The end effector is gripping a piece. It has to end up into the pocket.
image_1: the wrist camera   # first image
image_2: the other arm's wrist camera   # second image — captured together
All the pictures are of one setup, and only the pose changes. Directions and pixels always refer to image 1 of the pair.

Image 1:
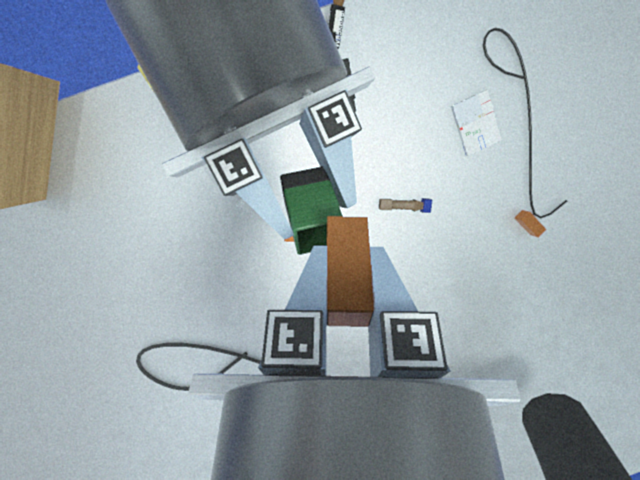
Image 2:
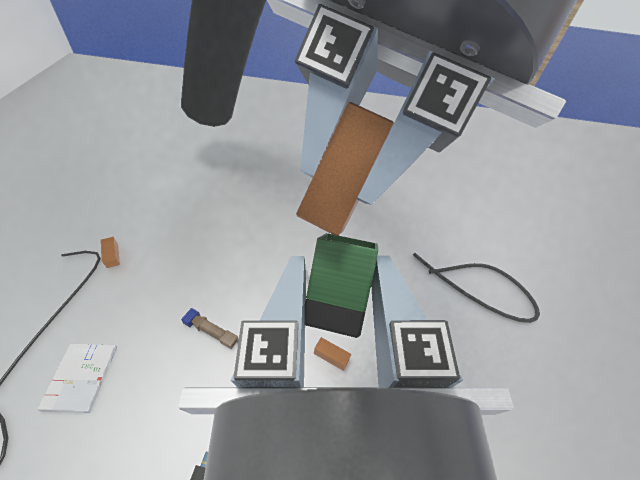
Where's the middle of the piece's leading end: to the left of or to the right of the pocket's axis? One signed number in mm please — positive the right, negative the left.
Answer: 12.2

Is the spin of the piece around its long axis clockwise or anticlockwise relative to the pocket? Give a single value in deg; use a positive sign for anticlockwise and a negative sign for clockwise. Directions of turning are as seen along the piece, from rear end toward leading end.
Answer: 0

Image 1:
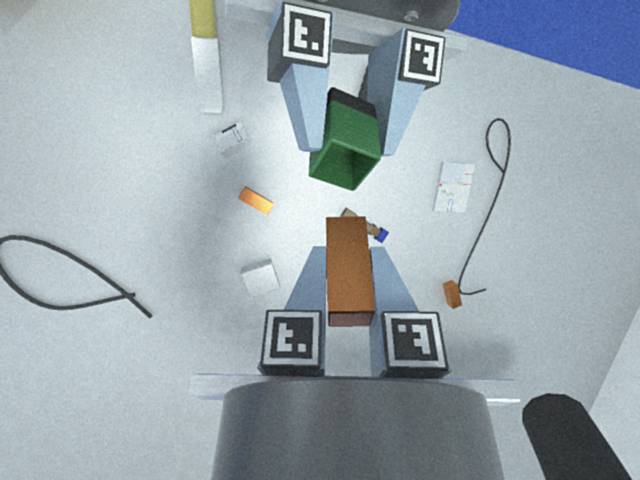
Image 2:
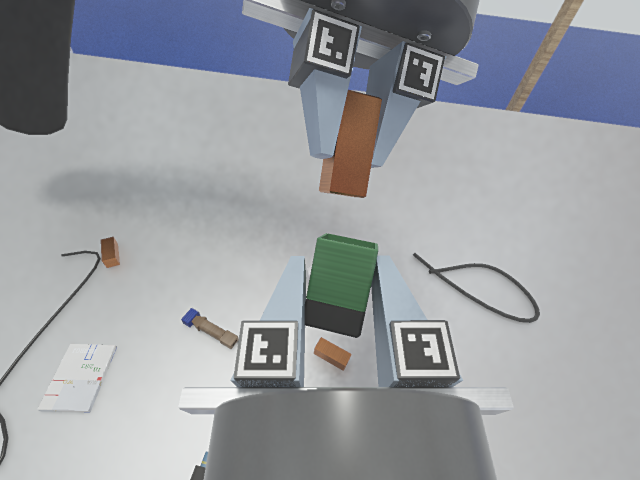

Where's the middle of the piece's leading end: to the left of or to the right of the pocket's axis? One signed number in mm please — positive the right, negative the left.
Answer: 0.1

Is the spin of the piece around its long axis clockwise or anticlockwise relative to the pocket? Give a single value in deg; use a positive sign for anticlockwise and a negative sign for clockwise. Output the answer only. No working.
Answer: 26

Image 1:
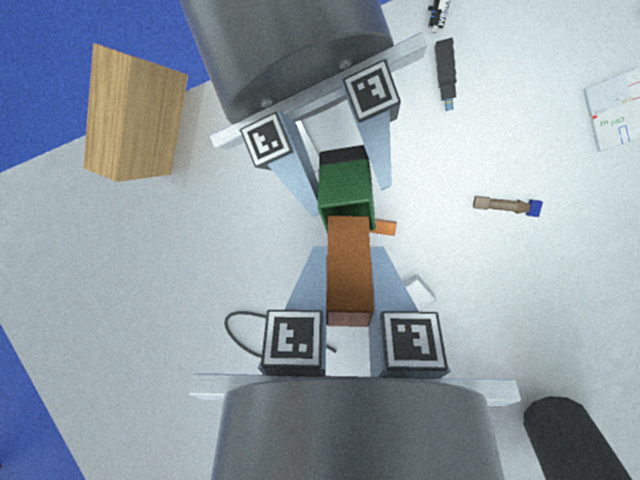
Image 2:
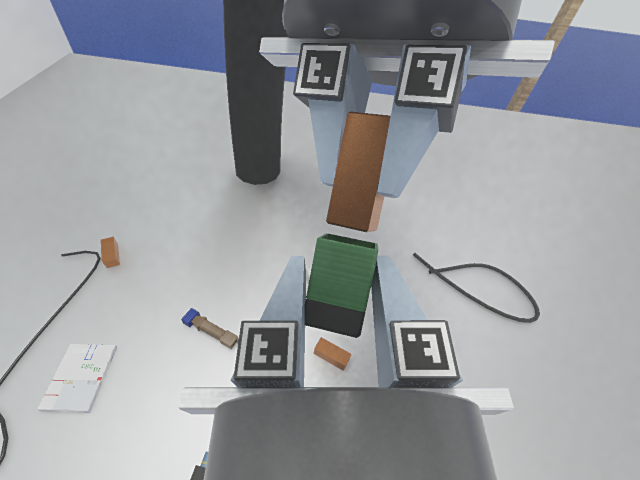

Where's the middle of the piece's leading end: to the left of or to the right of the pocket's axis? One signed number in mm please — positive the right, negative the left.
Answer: -0.4

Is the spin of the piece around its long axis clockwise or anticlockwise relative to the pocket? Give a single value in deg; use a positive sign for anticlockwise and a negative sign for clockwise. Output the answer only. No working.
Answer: -12

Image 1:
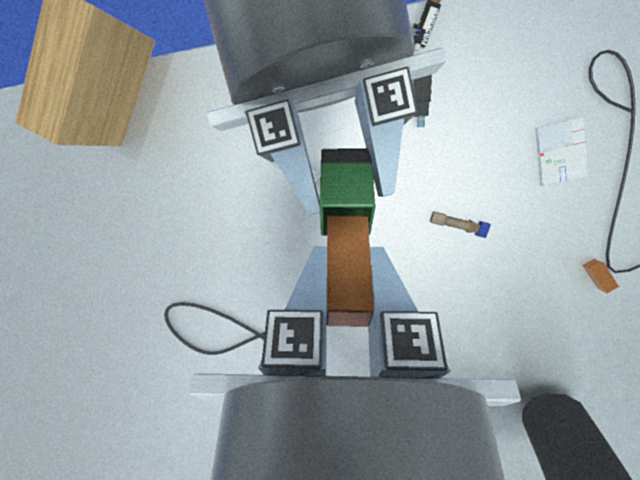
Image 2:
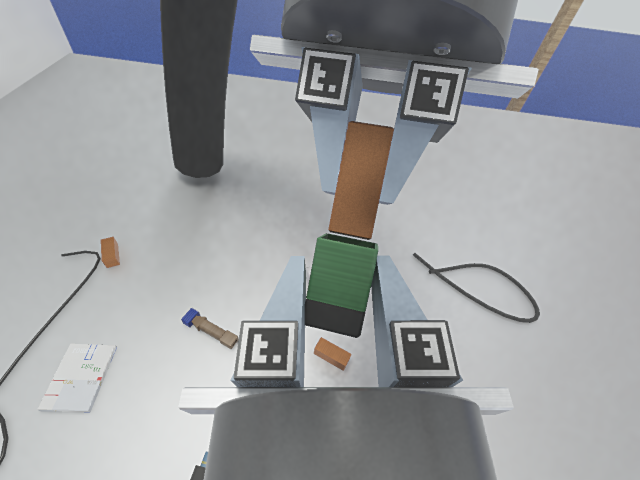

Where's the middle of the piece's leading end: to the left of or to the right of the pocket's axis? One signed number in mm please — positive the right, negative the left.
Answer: 0.0

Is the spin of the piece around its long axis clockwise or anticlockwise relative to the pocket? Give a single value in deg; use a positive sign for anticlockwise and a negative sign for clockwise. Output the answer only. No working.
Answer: 0

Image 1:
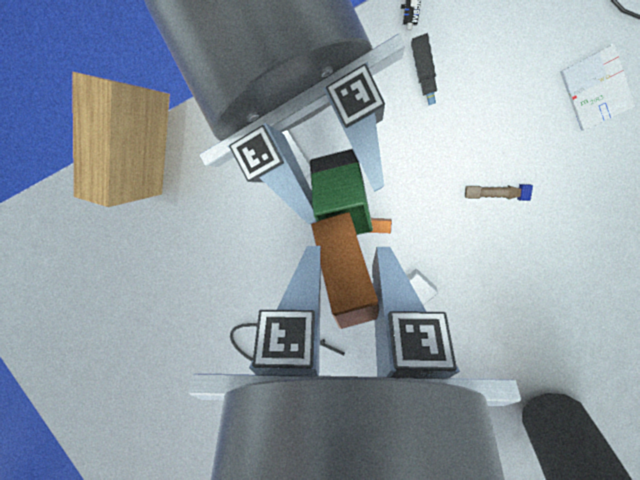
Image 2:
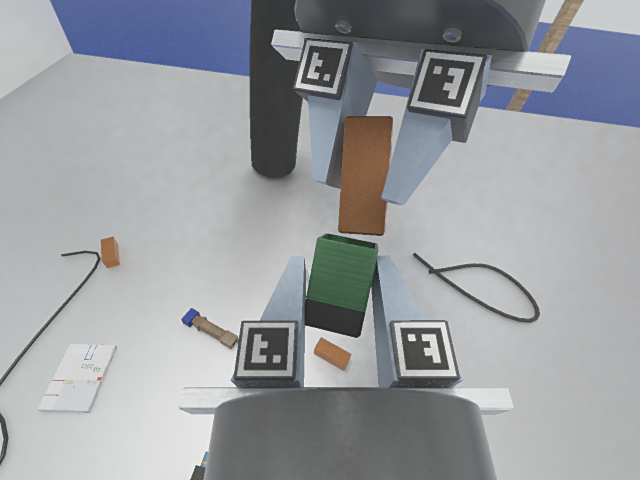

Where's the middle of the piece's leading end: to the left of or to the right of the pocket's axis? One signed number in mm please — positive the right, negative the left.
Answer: -5.0

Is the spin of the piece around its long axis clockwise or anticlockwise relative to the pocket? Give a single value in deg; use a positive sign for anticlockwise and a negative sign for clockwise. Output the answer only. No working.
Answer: -4

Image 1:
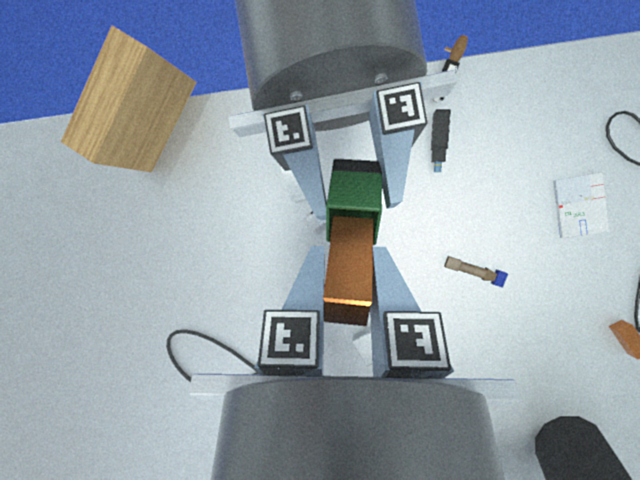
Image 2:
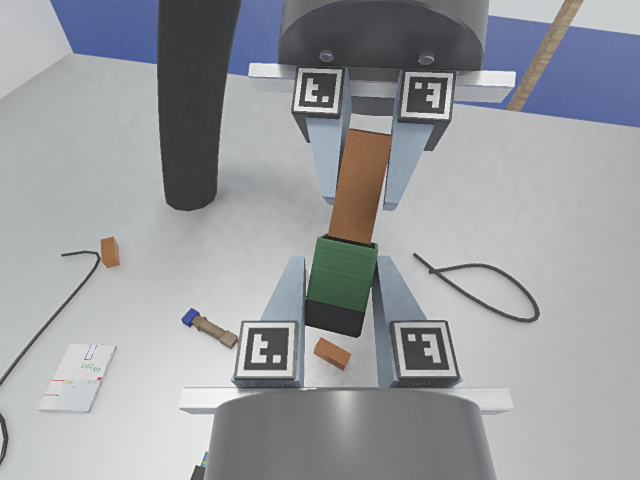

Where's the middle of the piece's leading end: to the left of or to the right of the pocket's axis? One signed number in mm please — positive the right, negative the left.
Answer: 0.0

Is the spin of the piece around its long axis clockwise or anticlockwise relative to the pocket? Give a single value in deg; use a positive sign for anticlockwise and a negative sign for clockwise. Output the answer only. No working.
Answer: 0
